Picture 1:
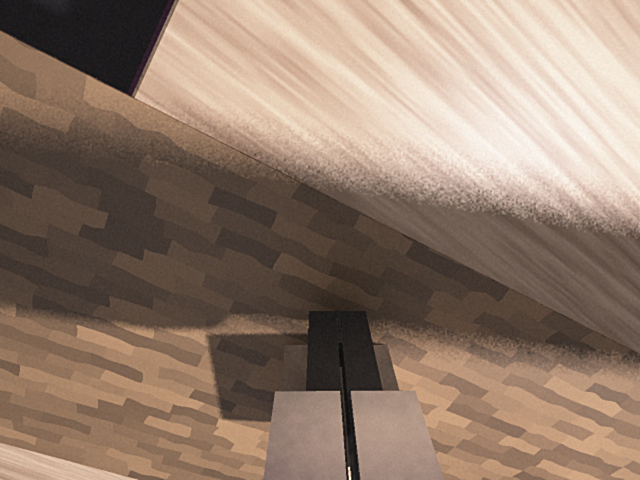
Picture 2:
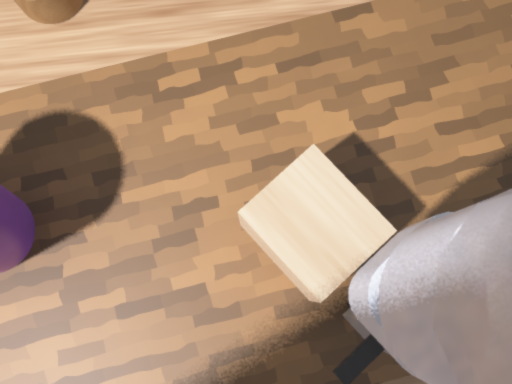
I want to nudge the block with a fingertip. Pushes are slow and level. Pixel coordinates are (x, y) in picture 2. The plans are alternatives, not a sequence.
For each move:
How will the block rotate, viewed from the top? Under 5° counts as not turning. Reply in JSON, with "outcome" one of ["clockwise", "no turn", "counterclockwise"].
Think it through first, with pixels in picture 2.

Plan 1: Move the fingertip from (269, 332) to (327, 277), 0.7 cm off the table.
Center of mass: (311, 227)
Looking along the push, its line passes 3.0 cm right of the center of mass.
Pushing on the right turns it counterclockwise.
Answer: {"outcome": "counterclockwise"}

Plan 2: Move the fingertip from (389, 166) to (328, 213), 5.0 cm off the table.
Center of mass: (311, 227)
The line of the push goes through the center of mass.
That leaves almost no lever to turn it.
Answer: {"outcome": "no turn"}

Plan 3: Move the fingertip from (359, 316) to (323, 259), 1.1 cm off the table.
Center of mass: (311, 227)
Looking along the push, its line passes 0.1 cm left of the center of mass.
That leaves almost no lever to turn it.
Answer: {"outcome": "no turn"}

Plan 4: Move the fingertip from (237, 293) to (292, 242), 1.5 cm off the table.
Center of mass: (311, 227)
Looking along the push, its line passes 0.2 cm left of the center of mass.
That leaves almost no lever to turn it.
Answer: {"outcome": "no turn"}

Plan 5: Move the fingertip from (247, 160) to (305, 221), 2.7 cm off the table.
Center of mass: (311, 227)
Looking along the push, its line passes 0.1 cm left of the center of mass.
That leaves almost no lever to turn it.
Answer: {"outcome": "no turn"}

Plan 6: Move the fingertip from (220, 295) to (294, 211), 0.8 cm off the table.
Center of mass: (311, 227)
Looking along the push, its line passes 1.6 cm left of the center of mass.
Pushing on the left turns it clockwise.
Answer: {"outcome": "clockwise"}
